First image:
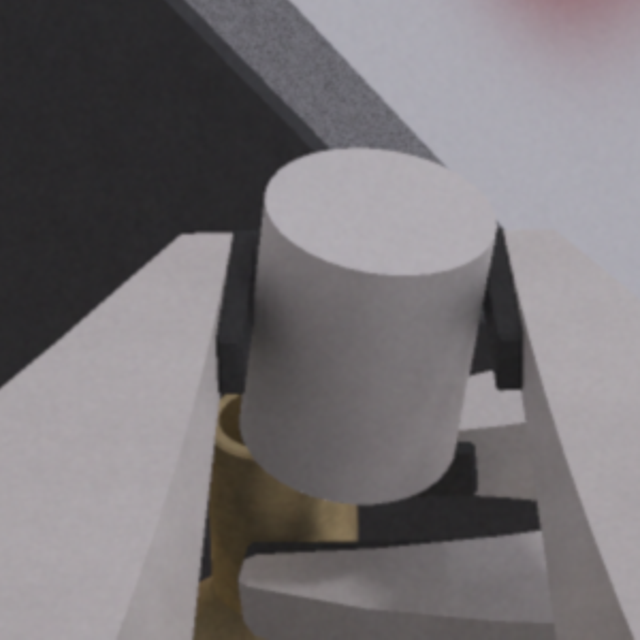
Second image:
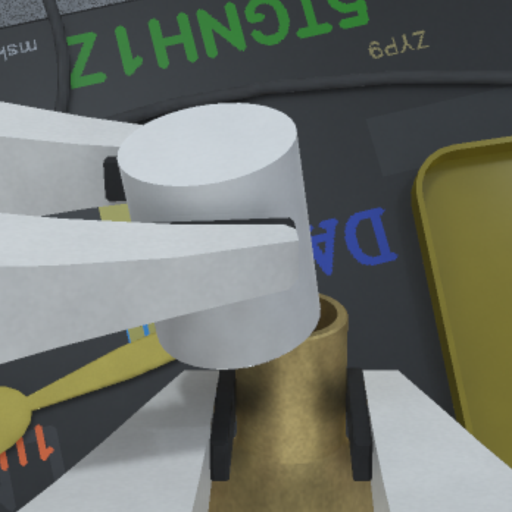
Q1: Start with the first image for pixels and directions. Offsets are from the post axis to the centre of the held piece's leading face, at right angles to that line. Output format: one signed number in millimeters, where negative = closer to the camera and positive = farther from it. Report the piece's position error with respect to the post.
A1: -8.1
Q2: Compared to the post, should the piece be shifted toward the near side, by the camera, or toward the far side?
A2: Toward the far side, 8.1 mm.
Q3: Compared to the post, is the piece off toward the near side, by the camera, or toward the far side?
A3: Toward the near side, 8.1 mm.
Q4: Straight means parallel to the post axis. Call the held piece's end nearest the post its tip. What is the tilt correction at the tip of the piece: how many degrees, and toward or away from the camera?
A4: 8° toward the camera
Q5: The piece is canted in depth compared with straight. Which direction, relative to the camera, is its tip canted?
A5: Away from the camera
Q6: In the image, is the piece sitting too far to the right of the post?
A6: Yes
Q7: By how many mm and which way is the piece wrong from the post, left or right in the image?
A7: 7.0 mm right
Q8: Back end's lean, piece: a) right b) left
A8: a
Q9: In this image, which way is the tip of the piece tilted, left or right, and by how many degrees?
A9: Left, 8 degrees
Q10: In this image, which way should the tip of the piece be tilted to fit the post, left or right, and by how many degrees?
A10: Right, 8 degrees
